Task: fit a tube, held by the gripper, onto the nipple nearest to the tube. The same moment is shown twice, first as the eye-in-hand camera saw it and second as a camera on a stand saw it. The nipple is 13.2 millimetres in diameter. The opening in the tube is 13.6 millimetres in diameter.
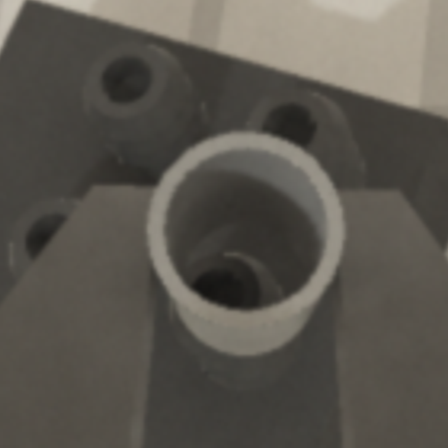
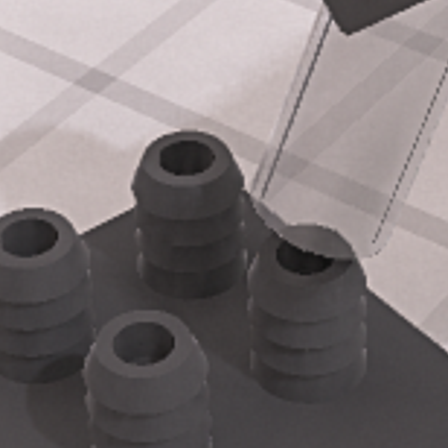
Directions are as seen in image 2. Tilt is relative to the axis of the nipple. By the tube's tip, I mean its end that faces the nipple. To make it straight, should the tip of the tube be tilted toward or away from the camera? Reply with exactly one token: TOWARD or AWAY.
AWAY

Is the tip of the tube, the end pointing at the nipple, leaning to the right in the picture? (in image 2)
No

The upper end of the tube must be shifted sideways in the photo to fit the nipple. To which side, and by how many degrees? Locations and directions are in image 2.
Left, 19.3°

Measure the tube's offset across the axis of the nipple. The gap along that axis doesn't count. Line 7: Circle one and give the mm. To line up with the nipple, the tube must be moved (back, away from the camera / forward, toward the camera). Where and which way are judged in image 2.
Forward, toward the camera, 3.6 mm

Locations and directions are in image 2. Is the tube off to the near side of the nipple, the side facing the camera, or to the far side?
far

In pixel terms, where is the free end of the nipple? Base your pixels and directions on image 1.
(216, 295)

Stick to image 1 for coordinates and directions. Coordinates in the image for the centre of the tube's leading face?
(244, 282)

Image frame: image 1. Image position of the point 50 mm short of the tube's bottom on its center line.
(245, 231)

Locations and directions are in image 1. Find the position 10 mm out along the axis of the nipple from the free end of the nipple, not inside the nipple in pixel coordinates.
(194, 265)

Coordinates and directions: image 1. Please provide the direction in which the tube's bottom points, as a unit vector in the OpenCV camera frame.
[-0.01, 0.15, 0.99]

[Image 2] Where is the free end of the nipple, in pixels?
(305, 254)

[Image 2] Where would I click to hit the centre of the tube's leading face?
(319, 213)

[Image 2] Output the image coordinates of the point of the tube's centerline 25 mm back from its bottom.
(395, 25)

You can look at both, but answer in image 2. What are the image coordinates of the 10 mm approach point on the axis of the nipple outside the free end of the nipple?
(304, 182)

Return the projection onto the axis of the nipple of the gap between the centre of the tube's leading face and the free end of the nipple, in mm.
2.8 mm

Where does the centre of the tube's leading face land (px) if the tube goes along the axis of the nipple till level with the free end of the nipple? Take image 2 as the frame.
(320, 232)

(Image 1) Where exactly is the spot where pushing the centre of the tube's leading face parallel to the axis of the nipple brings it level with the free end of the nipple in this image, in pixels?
(250, 290)

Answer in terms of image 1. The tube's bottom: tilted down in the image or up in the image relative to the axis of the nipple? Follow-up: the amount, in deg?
up, 14.9°
